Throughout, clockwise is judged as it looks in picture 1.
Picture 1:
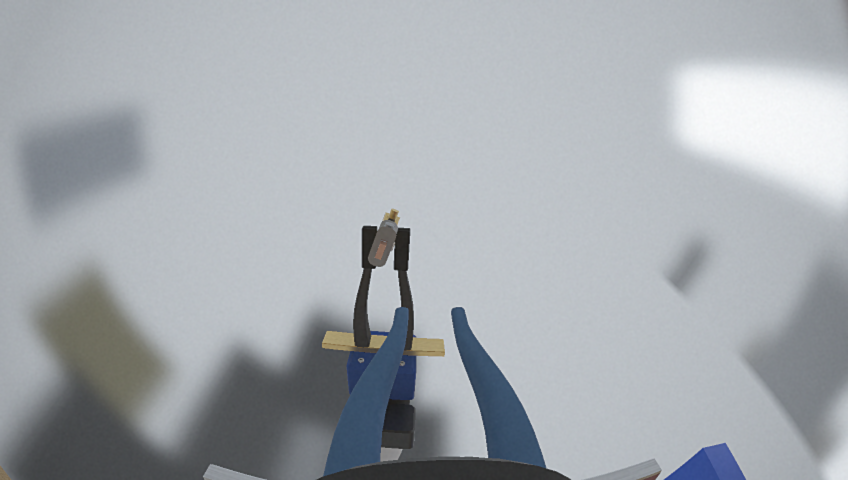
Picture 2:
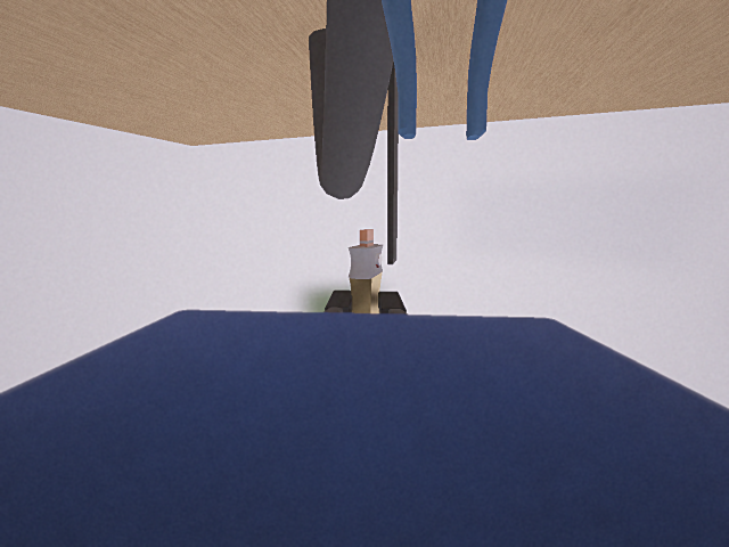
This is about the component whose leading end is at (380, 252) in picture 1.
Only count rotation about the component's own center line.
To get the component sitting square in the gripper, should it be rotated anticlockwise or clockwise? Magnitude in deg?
anticlockwise, 18°

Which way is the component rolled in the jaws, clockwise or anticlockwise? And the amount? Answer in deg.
clockwise, 18°
